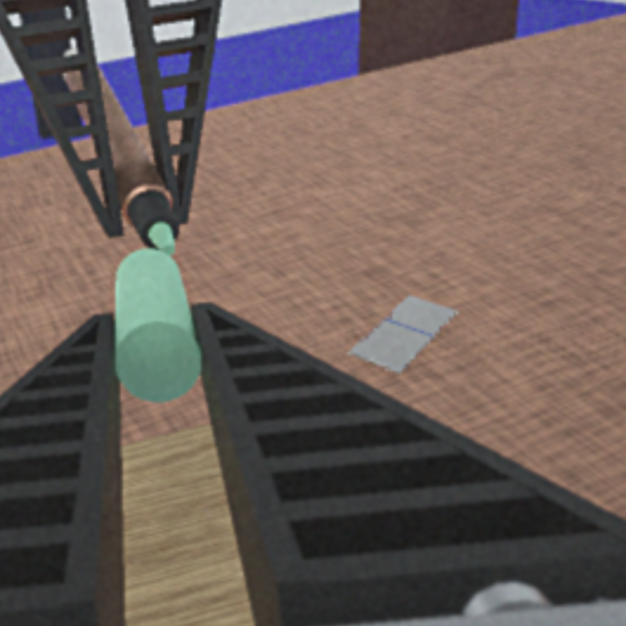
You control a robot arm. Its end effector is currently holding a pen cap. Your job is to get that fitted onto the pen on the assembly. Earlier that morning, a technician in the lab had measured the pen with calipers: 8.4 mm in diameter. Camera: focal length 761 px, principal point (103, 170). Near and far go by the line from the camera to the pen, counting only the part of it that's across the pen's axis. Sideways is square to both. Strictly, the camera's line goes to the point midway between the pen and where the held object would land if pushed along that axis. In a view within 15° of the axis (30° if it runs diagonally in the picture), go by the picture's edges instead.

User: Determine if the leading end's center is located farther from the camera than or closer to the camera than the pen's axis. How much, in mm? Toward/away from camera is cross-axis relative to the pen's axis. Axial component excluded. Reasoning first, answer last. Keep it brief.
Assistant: Leading end at (148, 279), pen at (168, 250)
Gap along the axis ≈ 5.1 mm
Pushed straight on, it lands at (141, 263)
Its miss has a component of 0.7 px farther from the camera
Scale that way ≈ 4.49 px/mm
Offset = 0.7 / 4.49 = 0.2 mm
Answer: farther, 0.2 mm
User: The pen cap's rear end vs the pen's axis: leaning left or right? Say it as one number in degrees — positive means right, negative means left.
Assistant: -4
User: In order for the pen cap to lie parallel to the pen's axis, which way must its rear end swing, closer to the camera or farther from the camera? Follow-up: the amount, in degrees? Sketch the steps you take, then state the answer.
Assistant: Leading end at (148, 279)
30 mm back along its center line: (156, 348)
If it were straight, that would be at (199, 402)
The difference has a component of 56.3 px closer to the camera
At about 5.32 px/mm, that's 56.3 / 5.32 = 10.6 mm
Its rear end leans asin(10.6 / 30) = 21° that way, so its leading end points farther from the camera
Answer: farther, 21 degrees
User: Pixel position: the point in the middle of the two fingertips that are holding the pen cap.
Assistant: (154, 331)
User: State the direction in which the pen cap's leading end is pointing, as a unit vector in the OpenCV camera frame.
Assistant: [0.02, -0.17, 0.99]
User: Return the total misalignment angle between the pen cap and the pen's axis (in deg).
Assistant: 21 degrees
